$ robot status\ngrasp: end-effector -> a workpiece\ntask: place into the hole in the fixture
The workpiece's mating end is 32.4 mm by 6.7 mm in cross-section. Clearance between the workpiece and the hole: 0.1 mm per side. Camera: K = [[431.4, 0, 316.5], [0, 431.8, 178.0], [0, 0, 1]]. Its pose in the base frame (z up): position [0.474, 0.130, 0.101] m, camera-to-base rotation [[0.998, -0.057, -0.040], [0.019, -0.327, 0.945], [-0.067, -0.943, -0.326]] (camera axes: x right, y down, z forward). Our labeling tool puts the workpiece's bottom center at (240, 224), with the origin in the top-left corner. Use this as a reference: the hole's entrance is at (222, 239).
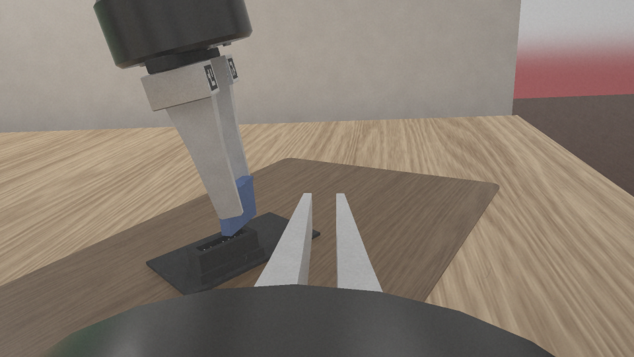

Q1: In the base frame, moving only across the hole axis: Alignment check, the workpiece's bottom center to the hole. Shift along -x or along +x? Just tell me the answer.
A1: -x

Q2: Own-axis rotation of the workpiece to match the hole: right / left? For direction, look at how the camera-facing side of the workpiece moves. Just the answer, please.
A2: Left

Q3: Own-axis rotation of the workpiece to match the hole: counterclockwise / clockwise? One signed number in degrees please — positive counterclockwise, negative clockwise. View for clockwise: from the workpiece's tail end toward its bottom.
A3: -26.8

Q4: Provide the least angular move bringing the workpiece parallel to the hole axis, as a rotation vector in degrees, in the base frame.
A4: [0, 0, 0]

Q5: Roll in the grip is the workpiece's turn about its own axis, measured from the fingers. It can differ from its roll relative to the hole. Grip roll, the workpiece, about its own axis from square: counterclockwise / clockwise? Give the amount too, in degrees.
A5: Clockwise, 18.1 deg

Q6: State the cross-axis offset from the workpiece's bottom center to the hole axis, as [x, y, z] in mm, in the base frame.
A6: [-9.6, -8.9, 0.0]

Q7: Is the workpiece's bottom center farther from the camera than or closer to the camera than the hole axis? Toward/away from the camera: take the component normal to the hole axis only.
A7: Farther

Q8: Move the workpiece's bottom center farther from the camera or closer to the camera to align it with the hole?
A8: Closer

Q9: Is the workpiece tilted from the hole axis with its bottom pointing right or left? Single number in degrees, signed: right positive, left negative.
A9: 0.1

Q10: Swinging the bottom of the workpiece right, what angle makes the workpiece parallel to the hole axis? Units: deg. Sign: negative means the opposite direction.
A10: -0.1

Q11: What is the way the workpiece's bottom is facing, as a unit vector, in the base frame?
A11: [0.00, 0.00, -1.00]

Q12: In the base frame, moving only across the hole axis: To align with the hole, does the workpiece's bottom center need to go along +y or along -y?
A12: -y
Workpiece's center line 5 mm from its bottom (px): (239, 216)
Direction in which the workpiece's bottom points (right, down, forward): [0.07, 0.94, 0.33]
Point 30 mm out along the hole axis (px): (215, 192)
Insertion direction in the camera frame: [0.07, 0.94, 0.33]
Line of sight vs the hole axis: 64.5 deg
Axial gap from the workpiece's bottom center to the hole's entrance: 5.2 mm
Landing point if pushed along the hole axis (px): (241, 232)
